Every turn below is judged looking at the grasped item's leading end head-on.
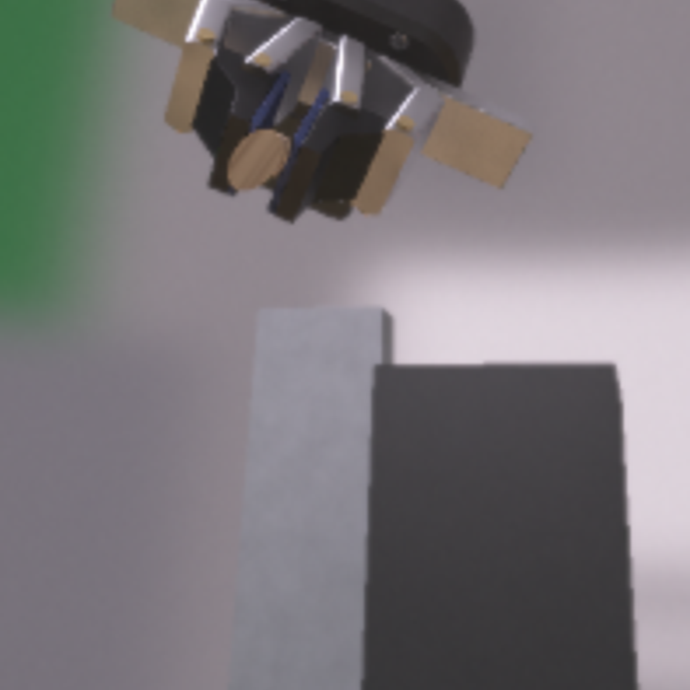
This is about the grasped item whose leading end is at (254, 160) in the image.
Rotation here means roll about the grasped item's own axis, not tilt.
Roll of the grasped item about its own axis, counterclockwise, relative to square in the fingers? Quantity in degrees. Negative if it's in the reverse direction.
-12
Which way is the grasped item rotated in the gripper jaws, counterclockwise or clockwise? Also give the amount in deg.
12 degrees clockwise
